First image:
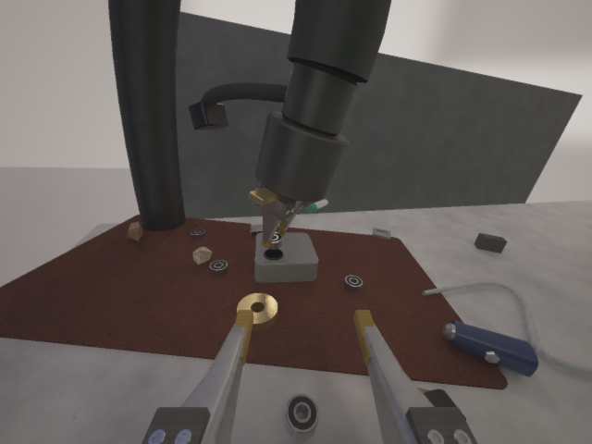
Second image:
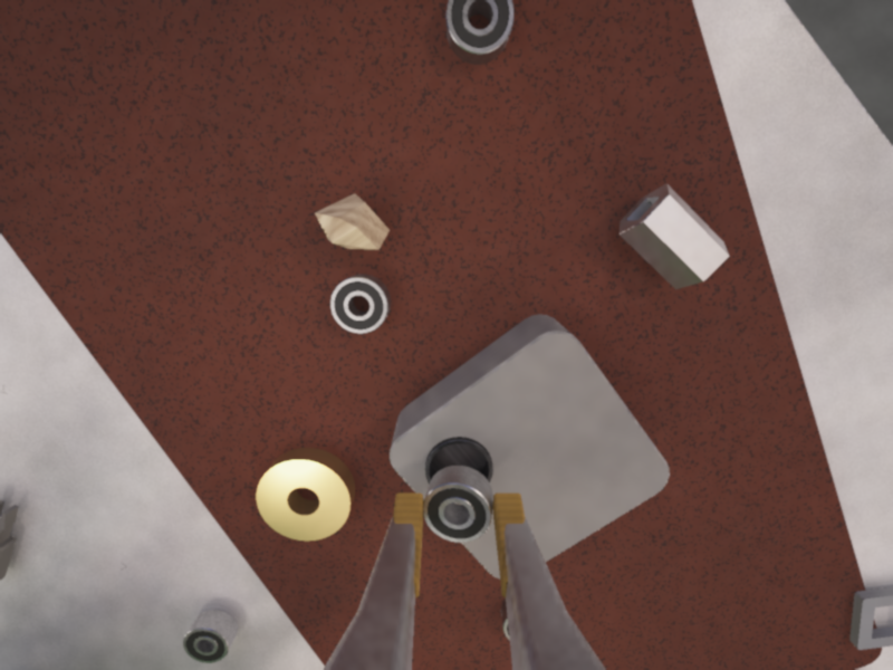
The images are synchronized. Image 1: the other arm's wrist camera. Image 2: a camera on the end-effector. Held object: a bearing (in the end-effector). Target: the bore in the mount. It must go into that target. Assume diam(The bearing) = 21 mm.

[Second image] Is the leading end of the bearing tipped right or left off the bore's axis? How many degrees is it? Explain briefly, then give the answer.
Leading end at (460,494)
10 mm back along its center line: (456,515)
If it were straight, that would be at (461,515)
The difference has a component of 5.4 px left
At about 3.35 px/mm, that's 5.4 / 3.35 = 1.6 mm
Its tail end leans asin(1.6 / 10) = 9° that way, so its leading end points right
Answer: 9 degrees right

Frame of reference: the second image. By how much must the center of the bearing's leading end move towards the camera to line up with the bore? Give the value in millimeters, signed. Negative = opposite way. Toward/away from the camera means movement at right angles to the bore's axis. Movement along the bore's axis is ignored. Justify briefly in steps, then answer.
The second image: leading end at (460,494), bore at (459,470)
The first image: leading end at (274,243), bore at (273,253)
Let g be the gap along the axis, d the offset away from the second image's camera, and s the offset to the right in the second image
s ≈ 0.1 mm
In the second image it looks 7.2 mm out along the axis: 0.54 g + 0.84 d = 7.2
In the first image it looks 11.1 mm out along the axis: 0.84 g - 0.28 d + 0.46 s = 11.1
Solving: g = 13.2 mm, d = 0.1 mm
Answer: +0.1
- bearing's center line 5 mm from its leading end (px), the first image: (273,240)
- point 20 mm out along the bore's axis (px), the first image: (274,238)
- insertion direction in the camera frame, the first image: [-0.08, 0.90, 0.42]
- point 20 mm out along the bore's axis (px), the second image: (461,508)
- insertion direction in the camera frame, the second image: [0.00, -0.26, 0.97]
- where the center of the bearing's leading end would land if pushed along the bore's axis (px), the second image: (459,470)
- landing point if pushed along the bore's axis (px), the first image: (273,253)
